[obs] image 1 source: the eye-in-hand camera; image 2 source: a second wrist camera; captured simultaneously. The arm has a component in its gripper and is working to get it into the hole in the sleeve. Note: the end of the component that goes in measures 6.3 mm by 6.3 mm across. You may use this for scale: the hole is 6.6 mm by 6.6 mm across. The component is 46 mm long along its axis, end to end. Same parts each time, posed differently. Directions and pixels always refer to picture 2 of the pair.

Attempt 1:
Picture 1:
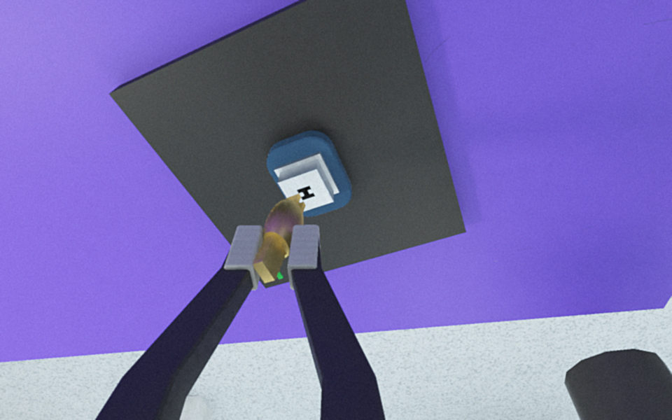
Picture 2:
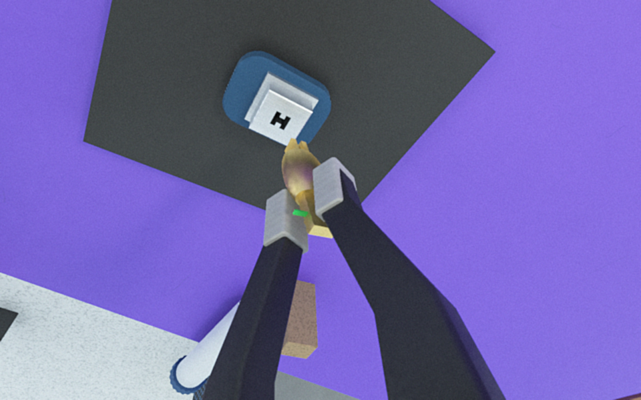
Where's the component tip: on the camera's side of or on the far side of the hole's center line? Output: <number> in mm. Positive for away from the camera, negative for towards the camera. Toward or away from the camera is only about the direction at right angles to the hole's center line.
+2.6

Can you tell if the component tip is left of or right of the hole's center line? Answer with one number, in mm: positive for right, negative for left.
+6.2

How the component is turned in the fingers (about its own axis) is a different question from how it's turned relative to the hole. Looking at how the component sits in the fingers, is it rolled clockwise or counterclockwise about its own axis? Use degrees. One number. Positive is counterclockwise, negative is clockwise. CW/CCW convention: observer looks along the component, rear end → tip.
+24.3

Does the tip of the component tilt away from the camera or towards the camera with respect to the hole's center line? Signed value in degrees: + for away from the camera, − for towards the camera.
-0.1

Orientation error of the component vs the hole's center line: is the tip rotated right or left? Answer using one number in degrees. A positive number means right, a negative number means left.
-10.6

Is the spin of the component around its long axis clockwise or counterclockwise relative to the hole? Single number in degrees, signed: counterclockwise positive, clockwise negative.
+3.4

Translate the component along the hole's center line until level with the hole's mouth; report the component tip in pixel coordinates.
(295, 127)

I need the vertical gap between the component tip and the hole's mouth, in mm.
14.3 mm

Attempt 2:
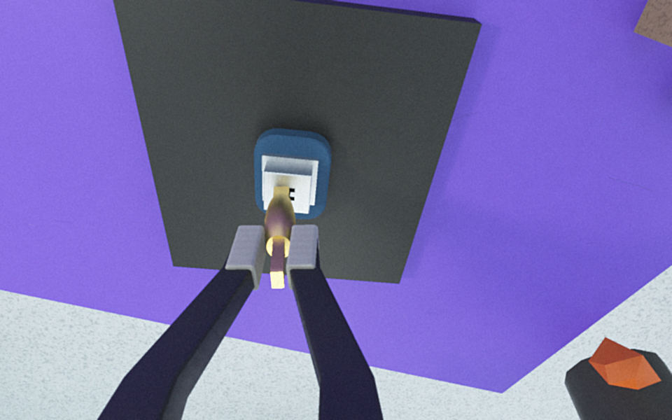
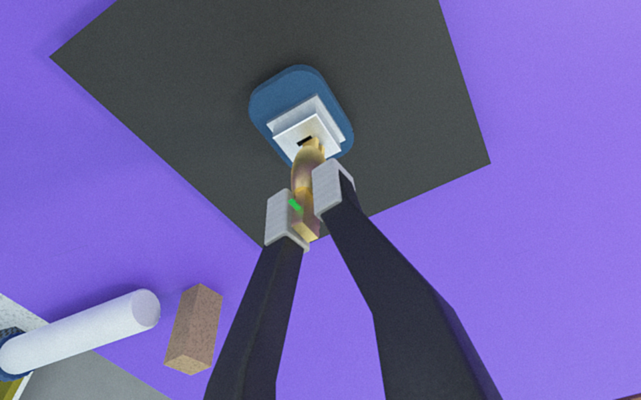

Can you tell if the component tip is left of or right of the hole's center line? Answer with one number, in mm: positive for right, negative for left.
+2.5

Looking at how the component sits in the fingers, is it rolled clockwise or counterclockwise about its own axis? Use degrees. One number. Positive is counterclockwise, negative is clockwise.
-3.8

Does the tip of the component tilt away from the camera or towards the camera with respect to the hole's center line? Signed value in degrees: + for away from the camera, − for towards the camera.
0.0

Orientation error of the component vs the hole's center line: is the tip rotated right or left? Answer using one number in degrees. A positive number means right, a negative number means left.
+5.8

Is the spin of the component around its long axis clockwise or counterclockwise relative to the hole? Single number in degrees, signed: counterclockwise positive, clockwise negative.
+3.5

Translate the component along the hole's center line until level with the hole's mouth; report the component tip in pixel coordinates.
(313, 144)

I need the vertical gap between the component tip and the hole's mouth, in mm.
0.6 mm

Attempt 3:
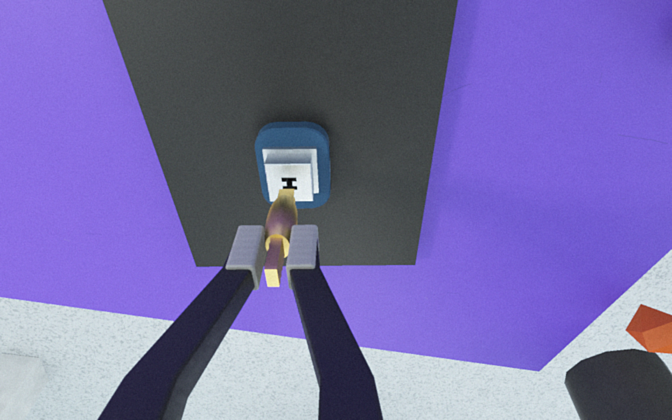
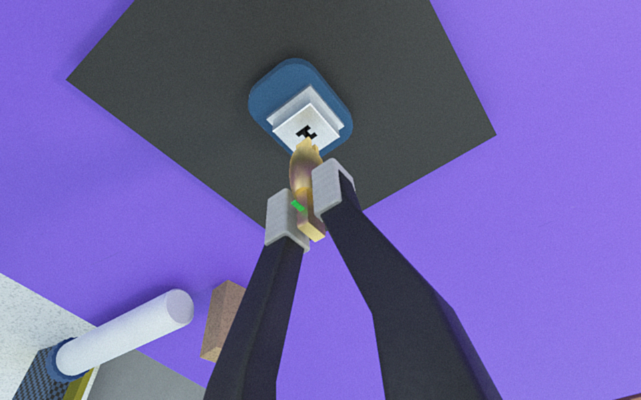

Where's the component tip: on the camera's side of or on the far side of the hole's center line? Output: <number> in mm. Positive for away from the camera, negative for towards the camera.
0.0

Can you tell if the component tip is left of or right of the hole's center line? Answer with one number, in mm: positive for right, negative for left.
0.0

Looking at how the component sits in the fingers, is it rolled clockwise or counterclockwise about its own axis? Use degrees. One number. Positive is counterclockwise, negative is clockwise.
0.0

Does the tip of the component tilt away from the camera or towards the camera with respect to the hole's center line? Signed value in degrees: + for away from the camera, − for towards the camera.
0.0

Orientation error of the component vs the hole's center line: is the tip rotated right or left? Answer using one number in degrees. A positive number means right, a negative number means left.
0.0

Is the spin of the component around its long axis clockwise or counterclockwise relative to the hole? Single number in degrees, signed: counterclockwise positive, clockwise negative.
0.0

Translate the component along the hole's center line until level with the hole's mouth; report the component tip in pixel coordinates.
(306, 134)

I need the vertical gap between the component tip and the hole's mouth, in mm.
8.2 mm

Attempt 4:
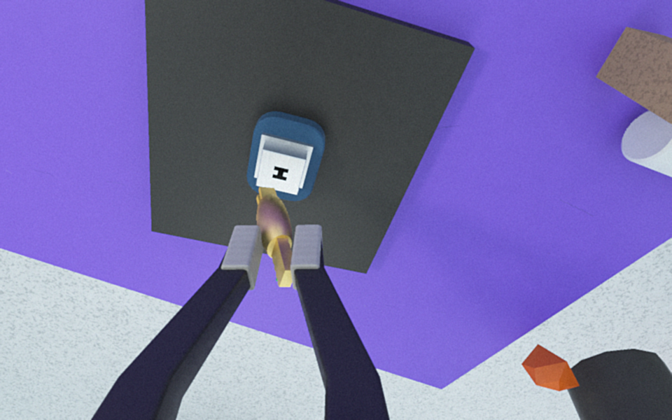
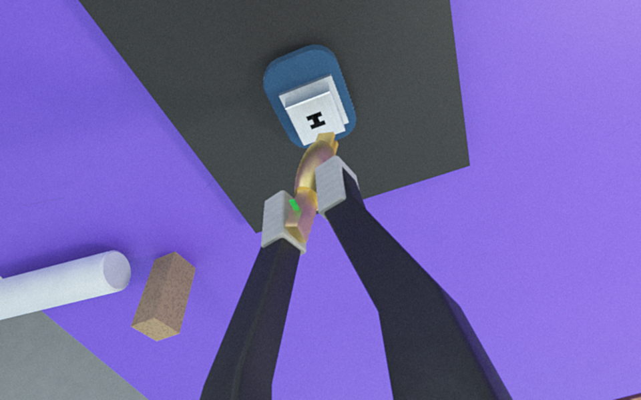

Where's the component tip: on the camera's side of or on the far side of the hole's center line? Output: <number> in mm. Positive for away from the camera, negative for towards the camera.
-1.1

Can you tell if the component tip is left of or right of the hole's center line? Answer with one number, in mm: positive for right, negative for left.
+4.1

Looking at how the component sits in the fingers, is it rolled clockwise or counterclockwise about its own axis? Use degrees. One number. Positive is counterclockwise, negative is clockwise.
-20.6

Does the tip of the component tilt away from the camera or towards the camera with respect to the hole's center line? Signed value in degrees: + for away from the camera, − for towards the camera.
-5.4

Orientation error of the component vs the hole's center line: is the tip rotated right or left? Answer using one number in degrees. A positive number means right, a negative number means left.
+17.0

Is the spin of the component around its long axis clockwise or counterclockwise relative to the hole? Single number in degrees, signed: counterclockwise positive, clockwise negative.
-3.3

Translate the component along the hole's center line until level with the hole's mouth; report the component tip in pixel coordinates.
(325, 117)

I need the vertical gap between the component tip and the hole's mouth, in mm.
16.5 mm

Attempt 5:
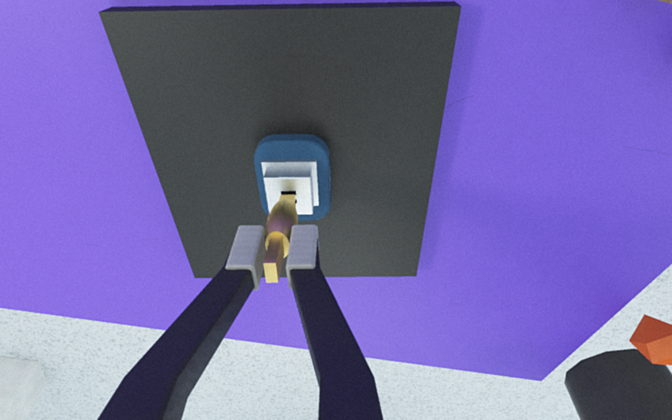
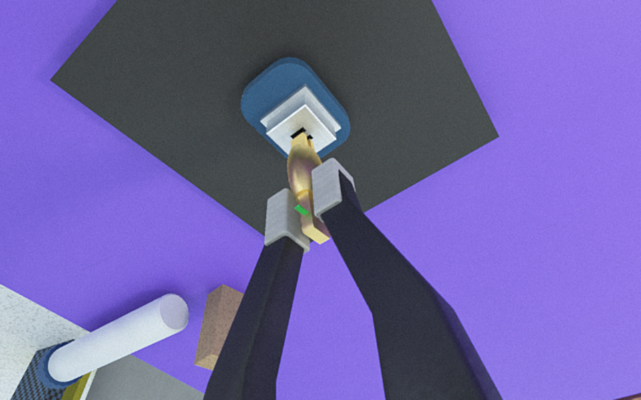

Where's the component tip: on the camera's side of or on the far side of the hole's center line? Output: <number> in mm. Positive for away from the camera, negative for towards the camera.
+0.1

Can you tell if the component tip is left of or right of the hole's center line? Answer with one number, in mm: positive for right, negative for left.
0.0

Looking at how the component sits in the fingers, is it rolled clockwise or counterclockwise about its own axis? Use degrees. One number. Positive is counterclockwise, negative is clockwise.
0.0

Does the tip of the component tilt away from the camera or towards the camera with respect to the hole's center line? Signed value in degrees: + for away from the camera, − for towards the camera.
-4.9

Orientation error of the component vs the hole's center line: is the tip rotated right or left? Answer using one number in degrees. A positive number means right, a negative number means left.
-4.2

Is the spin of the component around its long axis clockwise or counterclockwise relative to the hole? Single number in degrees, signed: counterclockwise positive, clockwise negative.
0.0

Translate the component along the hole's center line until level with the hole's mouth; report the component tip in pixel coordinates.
(301, 137)

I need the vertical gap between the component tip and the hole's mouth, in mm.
2.7 mm

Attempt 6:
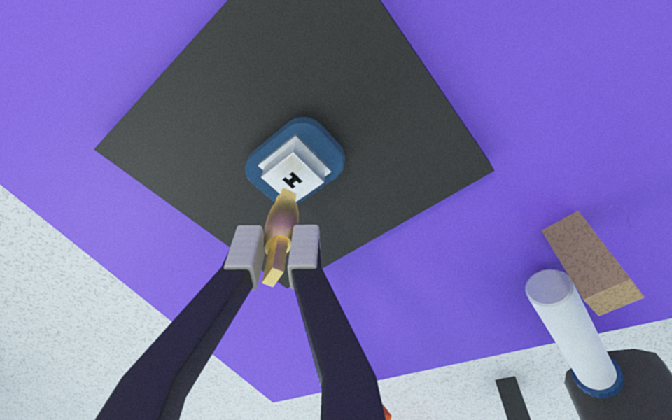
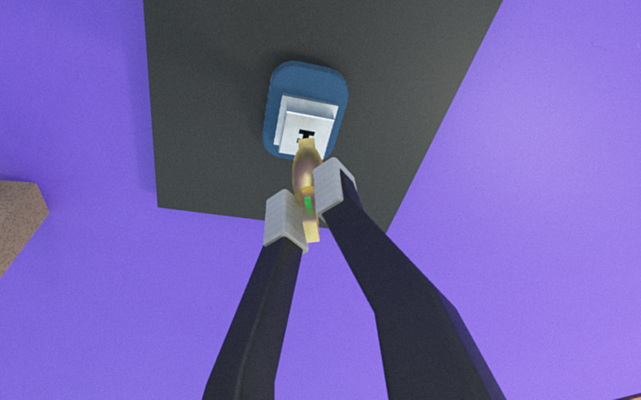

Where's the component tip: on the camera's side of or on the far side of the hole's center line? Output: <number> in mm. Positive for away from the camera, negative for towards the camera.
-2.0

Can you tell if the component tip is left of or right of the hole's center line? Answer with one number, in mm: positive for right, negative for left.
+0.5

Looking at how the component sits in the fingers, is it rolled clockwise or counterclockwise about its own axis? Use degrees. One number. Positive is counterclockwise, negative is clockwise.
-31.3

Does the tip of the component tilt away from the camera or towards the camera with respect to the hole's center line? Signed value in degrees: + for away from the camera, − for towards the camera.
-2.1

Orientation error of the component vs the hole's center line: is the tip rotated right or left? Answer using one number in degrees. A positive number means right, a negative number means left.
+0.6

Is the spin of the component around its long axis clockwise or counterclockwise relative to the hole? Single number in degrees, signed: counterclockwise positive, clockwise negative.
+19.7

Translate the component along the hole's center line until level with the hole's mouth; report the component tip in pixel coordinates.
(306, 132)

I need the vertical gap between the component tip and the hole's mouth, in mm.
9.1 mm
